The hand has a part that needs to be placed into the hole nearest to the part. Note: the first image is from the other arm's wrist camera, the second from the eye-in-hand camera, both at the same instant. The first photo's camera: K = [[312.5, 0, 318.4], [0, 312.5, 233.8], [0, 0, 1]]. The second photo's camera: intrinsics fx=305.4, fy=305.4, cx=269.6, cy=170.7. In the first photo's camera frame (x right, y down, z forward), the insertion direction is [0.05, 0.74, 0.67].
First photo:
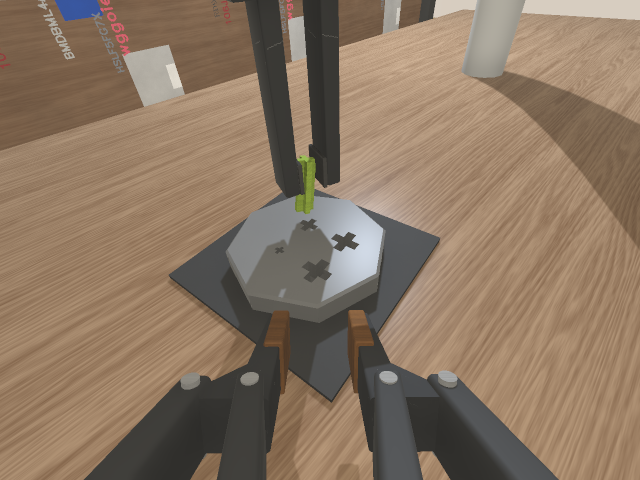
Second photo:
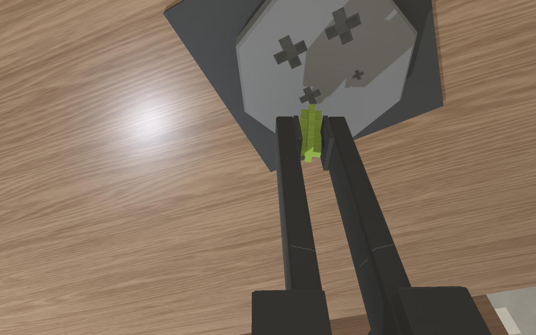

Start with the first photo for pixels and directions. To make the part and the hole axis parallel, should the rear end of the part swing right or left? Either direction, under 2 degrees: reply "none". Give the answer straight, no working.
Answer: Left

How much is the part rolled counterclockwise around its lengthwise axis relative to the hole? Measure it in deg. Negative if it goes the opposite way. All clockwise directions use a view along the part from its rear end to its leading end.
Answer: -28

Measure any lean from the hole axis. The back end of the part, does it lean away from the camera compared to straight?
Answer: Yes

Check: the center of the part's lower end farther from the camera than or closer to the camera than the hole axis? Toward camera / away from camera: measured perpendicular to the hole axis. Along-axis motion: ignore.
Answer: Farther

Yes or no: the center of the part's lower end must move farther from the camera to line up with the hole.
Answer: No

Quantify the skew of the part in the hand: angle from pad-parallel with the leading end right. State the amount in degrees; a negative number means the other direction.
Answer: -9
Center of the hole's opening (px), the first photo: [308, 224]
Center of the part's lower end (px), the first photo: [304, 209]
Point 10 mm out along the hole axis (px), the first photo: [307, 212]
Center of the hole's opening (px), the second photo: [310, 96]
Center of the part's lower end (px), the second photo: [311, 112]
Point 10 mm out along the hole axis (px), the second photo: [312, 105]
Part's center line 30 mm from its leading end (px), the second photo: [309, 149]
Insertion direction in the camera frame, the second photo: [-0.04, -0.68, 0.73]
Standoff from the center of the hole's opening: 8.8 mm
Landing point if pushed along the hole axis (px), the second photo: [309, 104]
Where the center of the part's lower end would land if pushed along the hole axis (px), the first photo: [305, 220]

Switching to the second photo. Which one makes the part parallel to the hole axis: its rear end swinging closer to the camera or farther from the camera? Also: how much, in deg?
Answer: Closer, 2 degrees

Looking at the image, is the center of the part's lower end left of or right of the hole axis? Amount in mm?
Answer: Left, 1.6 mm

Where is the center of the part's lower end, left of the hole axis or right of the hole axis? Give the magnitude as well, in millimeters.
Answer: Left, 1.6 mm
